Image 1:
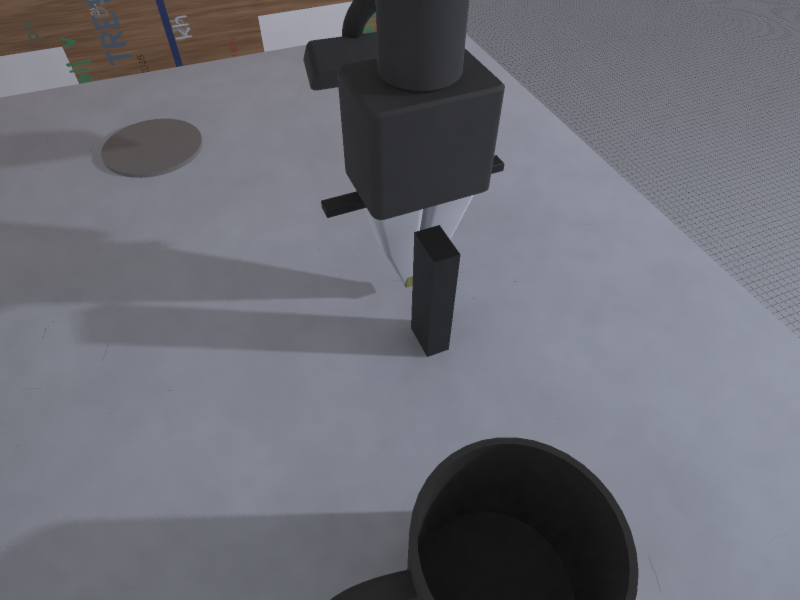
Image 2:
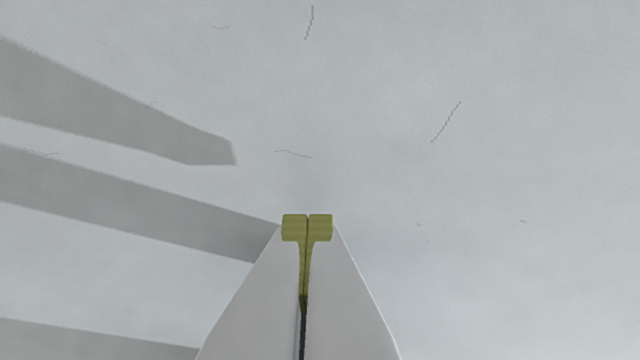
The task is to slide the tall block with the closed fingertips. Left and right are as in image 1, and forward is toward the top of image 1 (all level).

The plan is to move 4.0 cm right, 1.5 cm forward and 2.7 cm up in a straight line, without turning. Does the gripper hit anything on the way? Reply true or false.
false
